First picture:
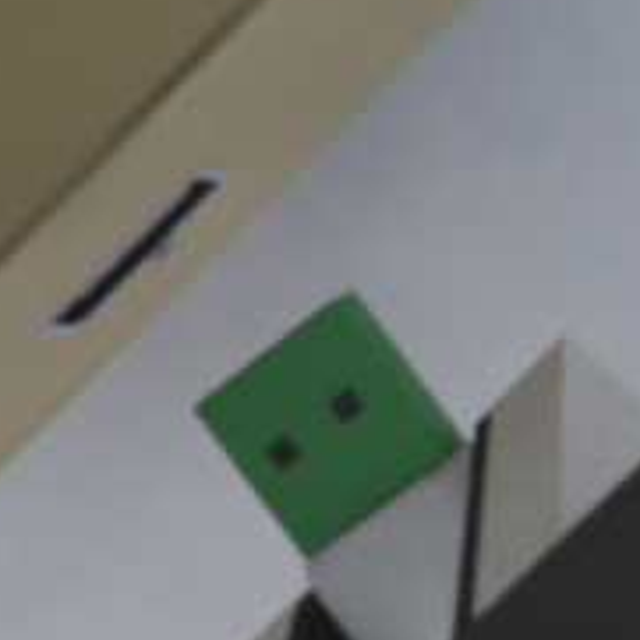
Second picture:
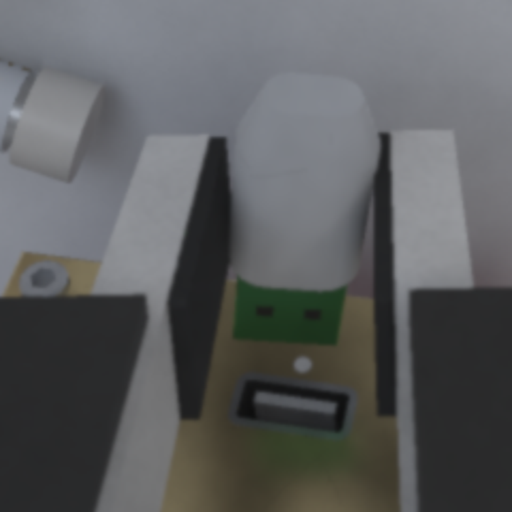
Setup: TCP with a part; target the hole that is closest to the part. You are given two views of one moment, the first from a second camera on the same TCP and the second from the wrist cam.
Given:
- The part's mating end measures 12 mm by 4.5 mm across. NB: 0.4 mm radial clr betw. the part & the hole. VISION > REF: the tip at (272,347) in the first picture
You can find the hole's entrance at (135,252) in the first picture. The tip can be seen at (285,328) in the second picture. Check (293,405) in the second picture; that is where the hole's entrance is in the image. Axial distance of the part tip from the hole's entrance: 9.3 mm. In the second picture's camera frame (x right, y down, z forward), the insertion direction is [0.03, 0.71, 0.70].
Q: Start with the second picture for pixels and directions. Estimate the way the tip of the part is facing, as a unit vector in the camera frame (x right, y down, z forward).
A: [-0.11, 0.74, 0.66]
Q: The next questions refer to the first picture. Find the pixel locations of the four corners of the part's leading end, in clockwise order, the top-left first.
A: (189,408), (331,299), (354,287), (216,393)
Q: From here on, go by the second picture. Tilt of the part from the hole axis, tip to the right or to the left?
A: left
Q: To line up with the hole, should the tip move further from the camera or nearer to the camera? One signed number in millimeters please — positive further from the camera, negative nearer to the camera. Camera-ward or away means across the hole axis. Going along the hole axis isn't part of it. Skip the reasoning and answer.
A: -4.5
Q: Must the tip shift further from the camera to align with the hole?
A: no
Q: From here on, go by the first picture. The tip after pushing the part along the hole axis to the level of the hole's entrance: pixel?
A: (172,240)
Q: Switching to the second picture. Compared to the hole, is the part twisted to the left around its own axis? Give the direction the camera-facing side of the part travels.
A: no
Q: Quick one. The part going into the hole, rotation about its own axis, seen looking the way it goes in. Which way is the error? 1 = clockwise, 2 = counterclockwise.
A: 2
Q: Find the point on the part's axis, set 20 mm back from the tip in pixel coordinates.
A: (299,209)
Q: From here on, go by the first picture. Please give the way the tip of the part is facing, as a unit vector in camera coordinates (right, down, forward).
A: [-0.59, -0.80, -0.04]
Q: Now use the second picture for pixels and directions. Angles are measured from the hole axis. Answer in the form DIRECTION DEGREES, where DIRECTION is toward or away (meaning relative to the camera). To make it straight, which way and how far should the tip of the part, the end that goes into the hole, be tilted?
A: away 2
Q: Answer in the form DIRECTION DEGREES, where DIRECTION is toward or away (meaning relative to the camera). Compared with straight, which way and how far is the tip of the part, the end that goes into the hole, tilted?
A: toward 2
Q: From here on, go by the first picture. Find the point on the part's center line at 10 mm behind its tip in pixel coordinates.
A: (367,476)
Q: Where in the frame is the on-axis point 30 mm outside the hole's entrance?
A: (472,614)
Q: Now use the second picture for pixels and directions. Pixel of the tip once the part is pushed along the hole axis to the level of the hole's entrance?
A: (291,372)
